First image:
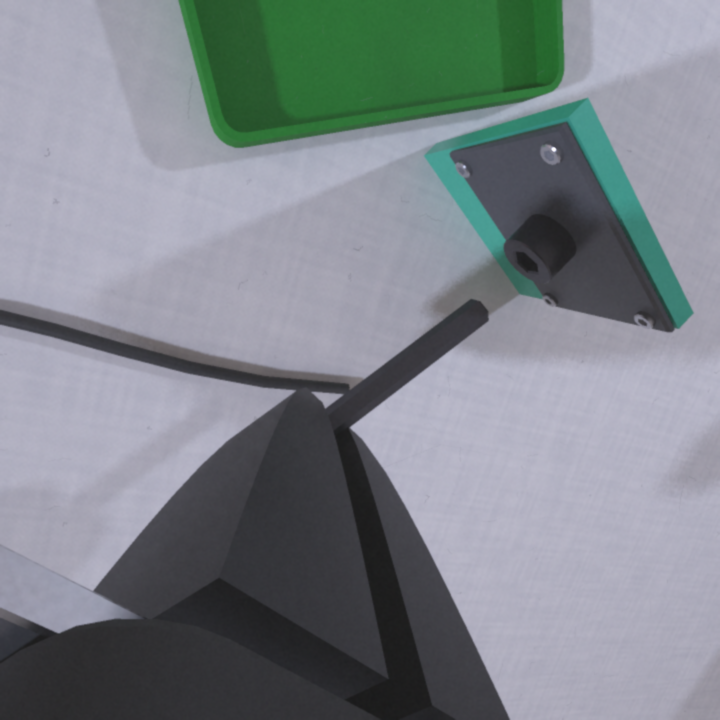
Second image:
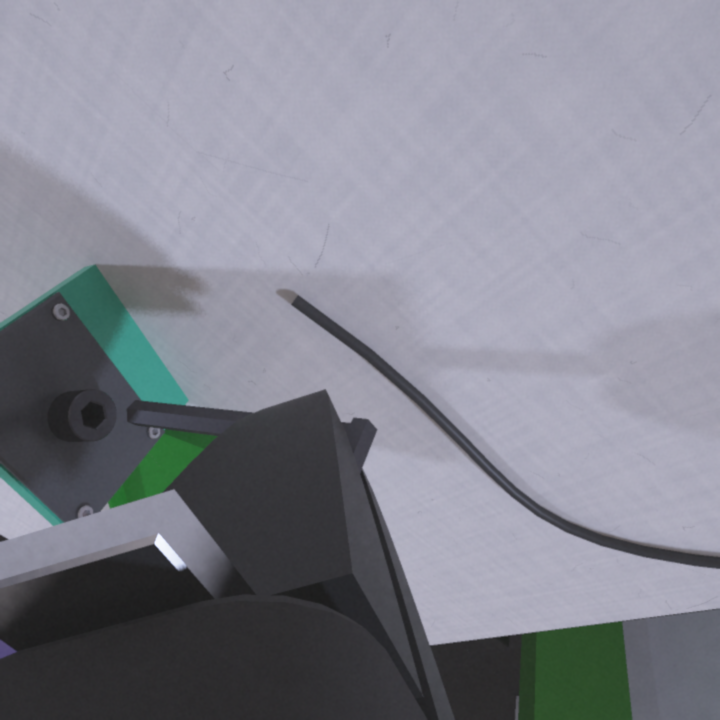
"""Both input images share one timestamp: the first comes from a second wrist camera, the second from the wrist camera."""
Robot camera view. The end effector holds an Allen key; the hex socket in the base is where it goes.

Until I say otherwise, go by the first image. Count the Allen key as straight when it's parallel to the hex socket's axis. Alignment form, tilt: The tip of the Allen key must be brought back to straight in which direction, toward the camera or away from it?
The tip must be brought back 6° toward the camera.
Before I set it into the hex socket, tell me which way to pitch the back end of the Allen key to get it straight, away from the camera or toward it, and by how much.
Away from the camera by 6°
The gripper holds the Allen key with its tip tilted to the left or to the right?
The tip is tilted to the right.
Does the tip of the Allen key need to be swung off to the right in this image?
No.
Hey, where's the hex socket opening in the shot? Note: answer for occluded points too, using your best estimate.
(525, 262)
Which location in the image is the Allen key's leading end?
(481, 308)
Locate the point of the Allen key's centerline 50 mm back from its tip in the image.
(349, 408)
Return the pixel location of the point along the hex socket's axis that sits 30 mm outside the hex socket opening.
(458, 332)
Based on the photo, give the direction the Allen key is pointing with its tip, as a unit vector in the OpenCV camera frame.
[0.79, -0.59, 0.14]
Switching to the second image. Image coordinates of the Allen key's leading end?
(134, 412)
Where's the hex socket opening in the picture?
(94, 415)
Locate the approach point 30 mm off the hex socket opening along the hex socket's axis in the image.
(156, 411)
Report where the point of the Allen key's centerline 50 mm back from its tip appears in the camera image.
(267, 428)
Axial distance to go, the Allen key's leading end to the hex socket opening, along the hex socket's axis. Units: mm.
20 mm
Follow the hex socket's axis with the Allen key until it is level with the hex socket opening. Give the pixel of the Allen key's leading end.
(94, 414)
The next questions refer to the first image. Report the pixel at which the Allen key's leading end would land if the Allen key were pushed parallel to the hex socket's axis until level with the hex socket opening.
(525, 262)
